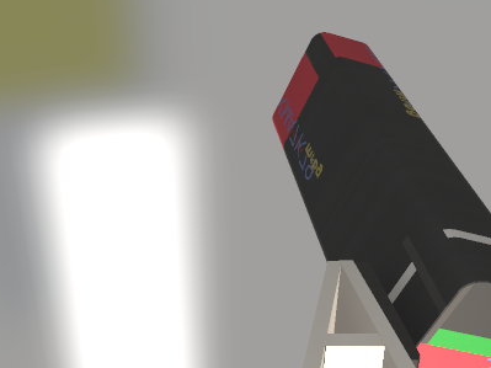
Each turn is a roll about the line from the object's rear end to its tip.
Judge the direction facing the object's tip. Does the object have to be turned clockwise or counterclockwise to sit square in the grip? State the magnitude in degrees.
18 deg clockwise
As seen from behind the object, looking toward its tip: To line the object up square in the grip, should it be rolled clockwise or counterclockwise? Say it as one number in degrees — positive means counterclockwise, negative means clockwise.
18
